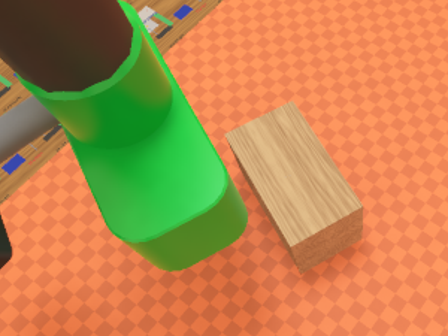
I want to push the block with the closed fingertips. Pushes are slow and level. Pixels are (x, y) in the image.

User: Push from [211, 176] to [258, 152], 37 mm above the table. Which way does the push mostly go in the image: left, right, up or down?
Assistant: right

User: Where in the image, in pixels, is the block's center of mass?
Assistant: [296, 189]

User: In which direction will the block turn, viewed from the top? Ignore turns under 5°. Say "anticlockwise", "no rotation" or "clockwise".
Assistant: clockwise
